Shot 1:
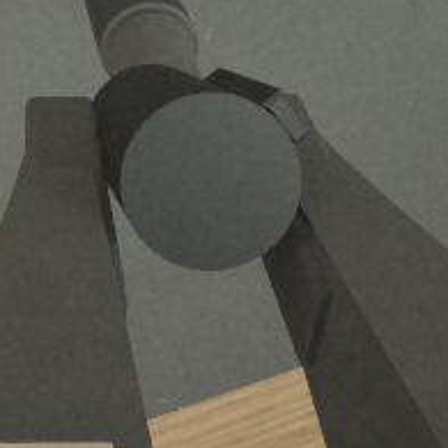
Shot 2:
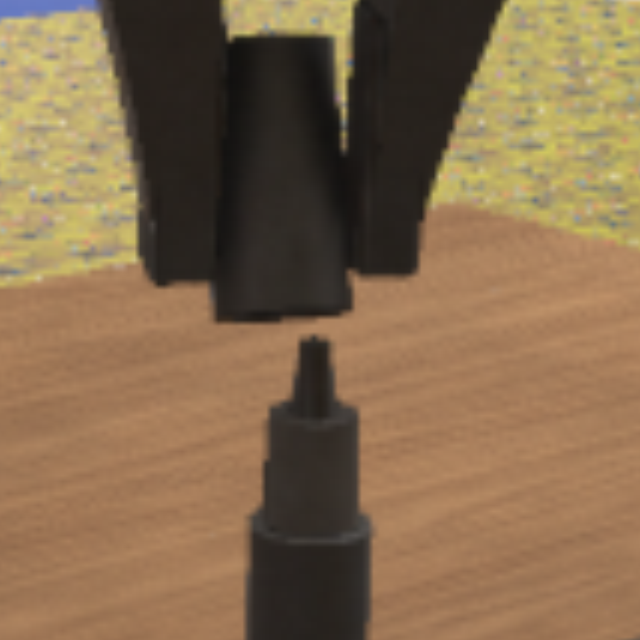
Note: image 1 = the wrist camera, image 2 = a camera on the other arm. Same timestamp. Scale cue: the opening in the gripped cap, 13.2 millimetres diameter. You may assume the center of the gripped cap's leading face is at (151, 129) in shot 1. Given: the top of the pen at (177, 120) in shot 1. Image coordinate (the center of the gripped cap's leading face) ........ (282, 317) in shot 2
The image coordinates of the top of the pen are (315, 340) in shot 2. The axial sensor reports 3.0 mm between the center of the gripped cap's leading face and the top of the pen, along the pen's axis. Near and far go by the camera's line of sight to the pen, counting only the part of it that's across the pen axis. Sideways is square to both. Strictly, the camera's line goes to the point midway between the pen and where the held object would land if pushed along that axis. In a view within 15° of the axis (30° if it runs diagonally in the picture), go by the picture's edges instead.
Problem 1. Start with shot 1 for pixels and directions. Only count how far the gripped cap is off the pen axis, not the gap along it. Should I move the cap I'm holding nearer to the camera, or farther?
I should move it farther.
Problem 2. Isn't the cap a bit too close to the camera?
Yes
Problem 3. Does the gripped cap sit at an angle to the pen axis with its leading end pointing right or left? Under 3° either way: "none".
Left
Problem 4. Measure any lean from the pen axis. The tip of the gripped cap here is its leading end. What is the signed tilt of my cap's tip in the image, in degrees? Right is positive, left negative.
-7°
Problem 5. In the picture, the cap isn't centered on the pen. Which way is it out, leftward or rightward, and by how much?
Leftward, 3.6 mm
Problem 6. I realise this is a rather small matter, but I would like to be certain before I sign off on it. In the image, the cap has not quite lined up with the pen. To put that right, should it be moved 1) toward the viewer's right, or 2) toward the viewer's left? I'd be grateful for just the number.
1
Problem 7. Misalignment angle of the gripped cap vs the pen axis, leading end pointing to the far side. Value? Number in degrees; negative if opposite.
19
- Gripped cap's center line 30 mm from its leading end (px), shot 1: (203, 175)
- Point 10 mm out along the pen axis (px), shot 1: (193, 160)
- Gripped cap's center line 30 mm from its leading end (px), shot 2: (266, 71)
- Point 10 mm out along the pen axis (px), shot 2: (317, 260)
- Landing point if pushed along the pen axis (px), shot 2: (281, 340)
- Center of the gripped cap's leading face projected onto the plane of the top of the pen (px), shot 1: (147, 117)
